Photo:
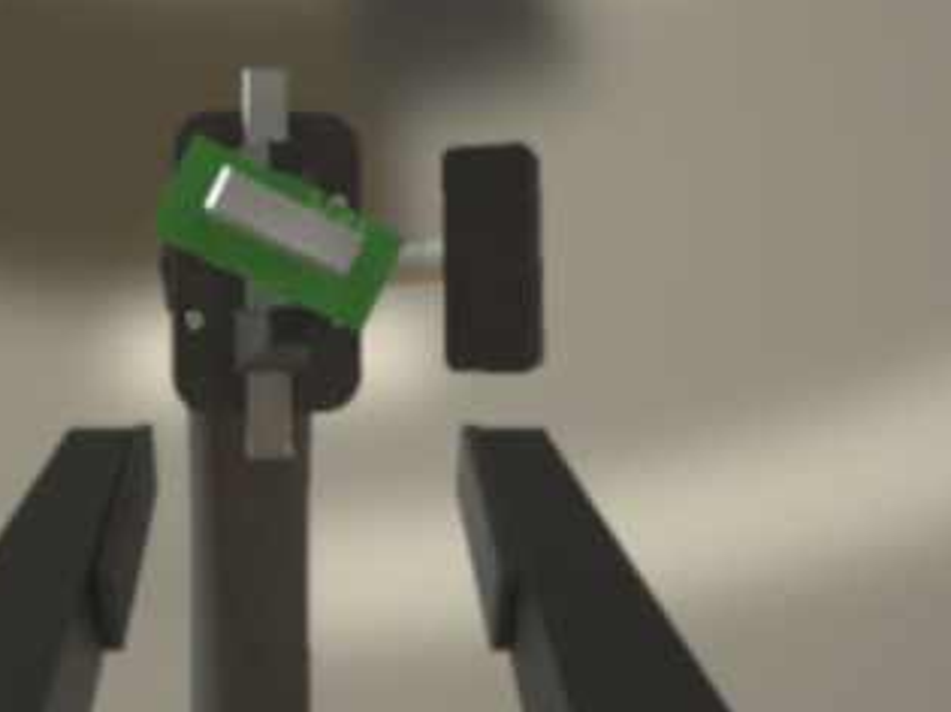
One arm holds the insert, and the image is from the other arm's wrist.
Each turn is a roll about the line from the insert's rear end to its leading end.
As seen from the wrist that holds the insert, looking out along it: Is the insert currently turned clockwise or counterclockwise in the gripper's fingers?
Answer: Counterclockwise
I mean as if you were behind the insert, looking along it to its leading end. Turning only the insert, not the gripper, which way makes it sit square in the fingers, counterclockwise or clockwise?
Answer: Clockwise
